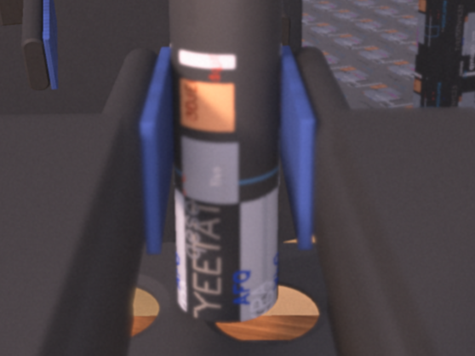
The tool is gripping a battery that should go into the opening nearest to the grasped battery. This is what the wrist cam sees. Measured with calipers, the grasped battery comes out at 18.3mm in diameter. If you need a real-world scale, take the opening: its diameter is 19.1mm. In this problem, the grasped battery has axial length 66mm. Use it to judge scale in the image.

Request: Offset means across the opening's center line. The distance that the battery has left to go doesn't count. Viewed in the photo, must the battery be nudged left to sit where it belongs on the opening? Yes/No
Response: No
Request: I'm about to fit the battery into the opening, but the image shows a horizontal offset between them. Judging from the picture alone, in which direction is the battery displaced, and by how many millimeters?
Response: Left, 6.7 mm.
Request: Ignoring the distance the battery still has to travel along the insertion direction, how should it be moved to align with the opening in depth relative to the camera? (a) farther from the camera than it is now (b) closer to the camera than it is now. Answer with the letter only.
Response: b
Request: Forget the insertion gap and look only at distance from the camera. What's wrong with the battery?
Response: Too far from the camera.
